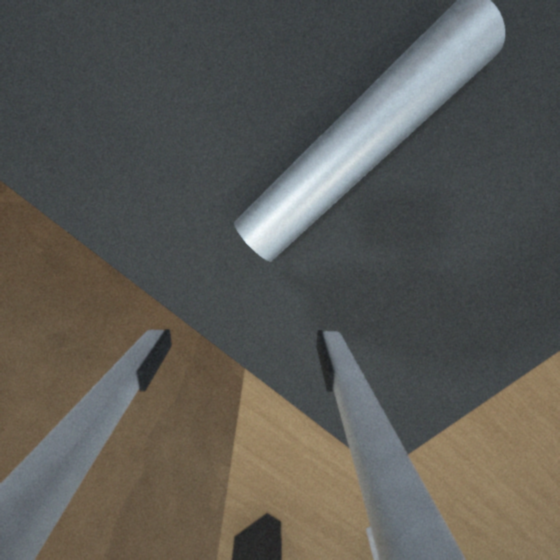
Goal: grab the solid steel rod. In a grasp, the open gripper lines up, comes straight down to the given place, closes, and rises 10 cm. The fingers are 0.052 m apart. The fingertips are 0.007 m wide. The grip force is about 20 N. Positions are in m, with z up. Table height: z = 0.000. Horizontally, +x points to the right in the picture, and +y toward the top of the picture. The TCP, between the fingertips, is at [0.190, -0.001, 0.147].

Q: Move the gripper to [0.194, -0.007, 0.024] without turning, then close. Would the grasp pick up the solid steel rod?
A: No

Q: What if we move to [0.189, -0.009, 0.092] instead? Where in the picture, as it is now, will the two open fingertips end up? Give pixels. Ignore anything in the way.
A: [204, 296] and [301, 297]

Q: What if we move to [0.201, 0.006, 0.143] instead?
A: [205, 314] and [348, 315]

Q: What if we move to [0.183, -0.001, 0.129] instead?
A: [169, 314] and [294, 315]
